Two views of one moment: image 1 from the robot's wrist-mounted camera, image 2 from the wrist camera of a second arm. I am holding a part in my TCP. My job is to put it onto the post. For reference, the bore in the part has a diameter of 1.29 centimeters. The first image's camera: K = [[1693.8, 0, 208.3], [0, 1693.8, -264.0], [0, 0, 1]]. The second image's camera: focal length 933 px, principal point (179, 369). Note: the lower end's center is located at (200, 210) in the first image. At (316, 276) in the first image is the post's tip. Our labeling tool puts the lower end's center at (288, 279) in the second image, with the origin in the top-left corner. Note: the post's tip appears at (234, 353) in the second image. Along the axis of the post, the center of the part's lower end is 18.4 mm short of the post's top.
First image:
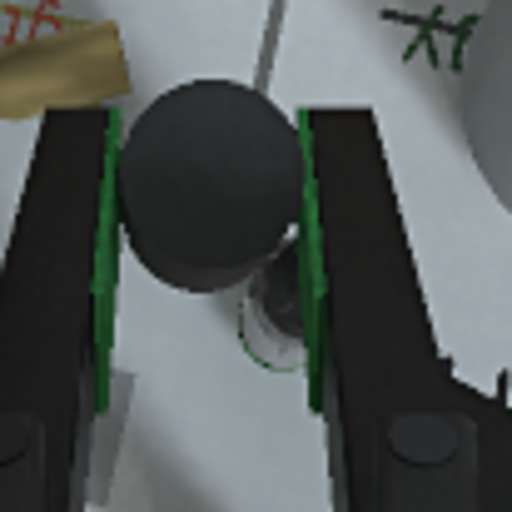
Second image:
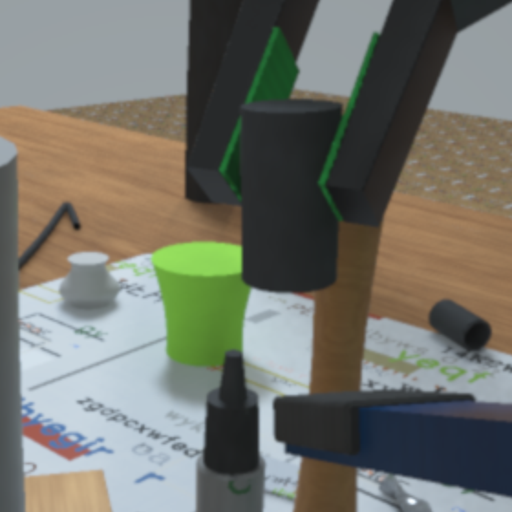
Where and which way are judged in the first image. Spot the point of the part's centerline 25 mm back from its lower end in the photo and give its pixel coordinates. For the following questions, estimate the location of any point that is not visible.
(211, 177)
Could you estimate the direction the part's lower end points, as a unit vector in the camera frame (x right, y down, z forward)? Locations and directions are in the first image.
[-0.04, 0.37, 0.93]
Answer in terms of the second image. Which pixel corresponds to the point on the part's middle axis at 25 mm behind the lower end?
(291, 129)
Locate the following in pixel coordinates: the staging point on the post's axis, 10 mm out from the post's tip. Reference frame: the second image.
(235, 303)
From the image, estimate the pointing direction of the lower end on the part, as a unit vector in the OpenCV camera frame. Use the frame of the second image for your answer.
[0.03, 0.92, 0.39]
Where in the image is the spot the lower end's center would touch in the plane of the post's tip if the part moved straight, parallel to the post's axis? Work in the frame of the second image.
(283, 377)
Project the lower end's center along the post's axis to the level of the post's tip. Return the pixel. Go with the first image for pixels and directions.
(201, 229)
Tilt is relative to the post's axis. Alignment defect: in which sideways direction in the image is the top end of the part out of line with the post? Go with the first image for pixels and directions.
Right
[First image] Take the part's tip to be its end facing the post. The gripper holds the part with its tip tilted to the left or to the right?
The tip is tilted to the left.
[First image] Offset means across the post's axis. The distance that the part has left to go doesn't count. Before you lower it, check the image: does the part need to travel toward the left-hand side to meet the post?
No
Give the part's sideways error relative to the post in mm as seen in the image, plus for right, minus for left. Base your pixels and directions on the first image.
-12.8 mm
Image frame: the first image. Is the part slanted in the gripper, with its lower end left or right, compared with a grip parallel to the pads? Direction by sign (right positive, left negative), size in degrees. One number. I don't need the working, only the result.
-2
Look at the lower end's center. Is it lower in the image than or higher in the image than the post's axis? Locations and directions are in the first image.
higher
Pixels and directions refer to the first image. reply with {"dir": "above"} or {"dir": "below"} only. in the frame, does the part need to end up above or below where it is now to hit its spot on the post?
{"dir": "below"}
